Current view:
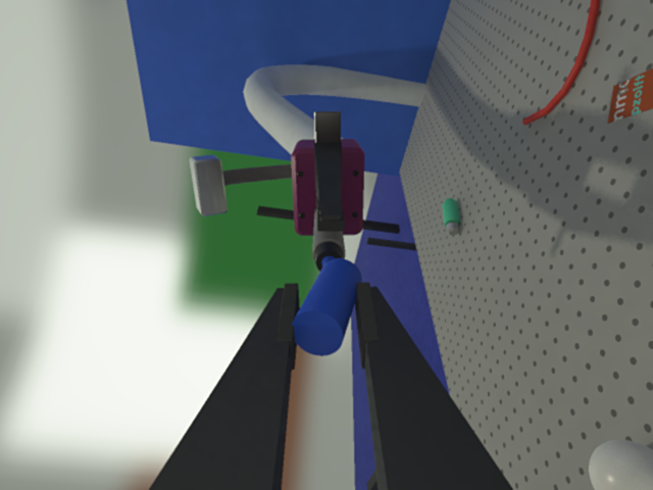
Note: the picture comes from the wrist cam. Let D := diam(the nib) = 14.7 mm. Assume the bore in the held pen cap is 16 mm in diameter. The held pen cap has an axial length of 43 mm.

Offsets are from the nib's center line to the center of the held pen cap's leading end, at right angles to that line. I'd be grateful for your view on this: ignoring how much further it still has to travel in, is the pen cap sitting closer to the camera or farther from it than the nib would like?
closer

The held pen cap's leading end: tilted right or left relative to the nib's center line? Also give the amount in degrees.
right, 14 deg

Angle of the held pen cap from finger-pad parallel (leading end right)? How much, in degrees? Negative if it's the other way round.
14
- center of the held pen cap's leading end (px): [341, 277]
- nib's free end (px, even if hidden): [329, 268]
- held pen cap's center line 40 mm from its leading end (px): [318, 329]
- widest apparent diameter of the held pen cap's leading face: 42 px
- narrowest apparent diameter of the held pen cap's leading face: 36 px
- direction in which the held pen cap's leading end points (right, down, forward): [0.23, -0.38, 0.89]
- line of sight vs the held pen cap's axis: 30 deg
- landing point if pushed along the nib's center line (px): [340, 265]
